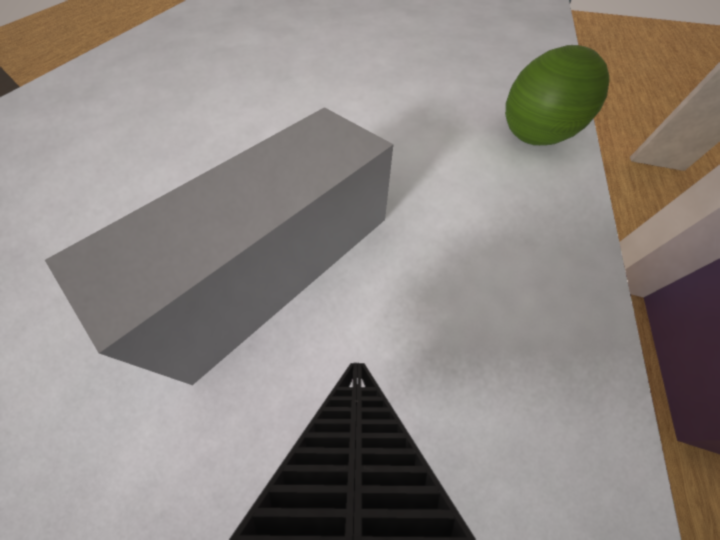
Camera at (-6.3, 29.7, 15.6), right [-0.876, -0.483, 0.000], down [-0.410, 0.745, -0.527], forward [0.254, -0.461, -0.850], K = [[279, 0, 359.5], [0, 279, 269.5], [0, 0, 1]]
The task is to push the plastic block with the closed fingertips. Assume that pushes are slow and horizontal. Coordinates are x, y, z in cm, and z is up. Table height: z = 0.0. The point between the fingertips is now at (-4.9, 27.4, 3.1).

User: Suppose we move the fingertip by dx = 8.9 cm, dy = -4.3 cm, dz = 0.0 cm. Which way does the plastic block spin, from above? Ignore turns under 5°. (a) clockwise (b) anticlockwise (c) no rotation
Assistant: c

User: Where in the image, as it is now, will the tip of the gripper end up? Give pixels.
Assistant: (260, 226)

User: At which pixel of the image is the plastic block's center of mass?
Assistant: (264, 234)

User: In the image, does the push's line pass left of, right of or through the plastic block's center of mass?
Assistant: Through it

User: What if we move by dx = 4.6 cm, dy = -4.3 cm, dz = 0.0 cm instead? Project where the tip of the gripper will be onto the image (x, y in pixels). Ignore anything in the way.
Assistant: (321, 256)

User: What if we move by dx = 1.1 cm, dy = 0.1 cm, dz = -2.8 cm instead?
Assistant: (337, 373)

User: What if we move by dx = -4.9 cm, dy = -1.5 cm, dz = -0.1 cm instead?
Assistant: (478, 396)
